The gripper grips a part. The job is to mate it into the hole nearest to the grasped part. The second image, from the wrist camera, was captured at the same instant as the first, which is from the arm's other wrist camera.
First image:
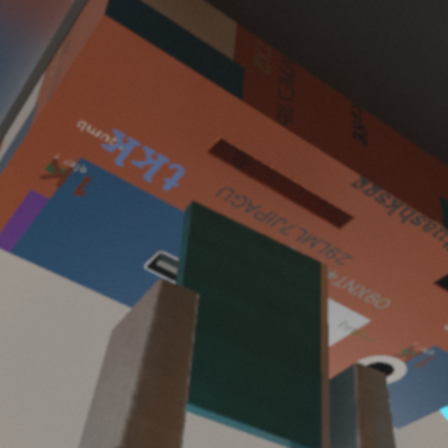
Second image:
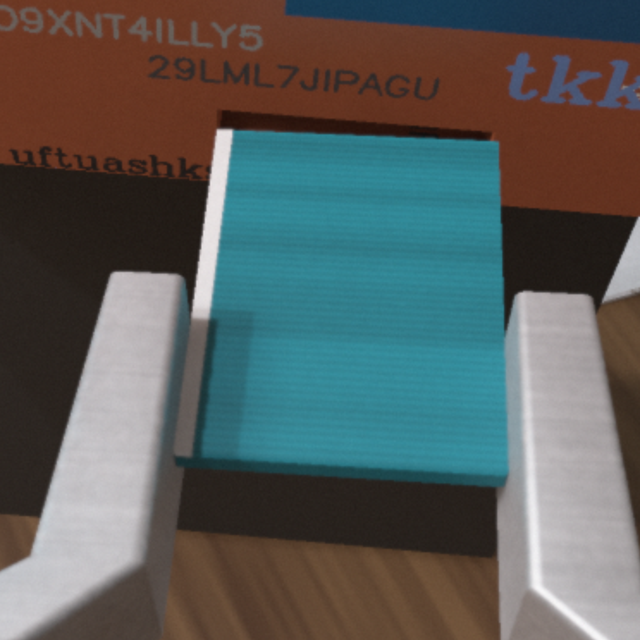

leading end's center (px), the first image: (258, 236)
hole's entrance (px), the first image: (283, 185)
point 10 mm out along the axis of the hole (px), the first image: (282, 236)
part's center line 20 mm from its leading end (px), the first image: (252, 349)
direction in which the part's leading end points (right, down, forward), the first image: [0.09, -0.82, 0.57]
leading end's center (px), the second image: (356, 142)
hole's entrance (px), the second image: (354, 133)
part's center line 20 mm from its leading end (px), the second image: (346, 333)
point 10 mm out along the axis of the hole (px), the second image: (349, 218)
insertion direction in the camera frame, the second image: [0.08, -0.81, 0.58]
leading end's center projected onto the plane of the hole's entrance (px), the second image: (358, 91)
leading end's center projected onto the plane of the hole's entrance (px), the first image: (260, 207)
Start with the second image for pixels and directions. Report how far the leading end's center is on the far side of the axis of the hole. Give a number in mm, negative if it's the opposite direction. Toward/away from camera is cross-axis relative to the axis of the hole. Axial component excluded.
-5.6
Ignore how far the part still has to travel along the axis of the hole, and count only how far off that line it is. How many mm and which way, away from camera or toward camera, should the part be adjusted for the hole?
5.6 mm away from the camera.
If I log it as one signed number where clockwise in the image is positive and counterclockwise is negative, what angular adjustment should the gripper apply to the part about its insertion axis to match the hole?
3°
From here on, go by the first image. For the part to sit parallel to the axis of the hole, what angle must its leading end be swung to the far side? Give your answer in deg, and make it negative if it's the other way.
0
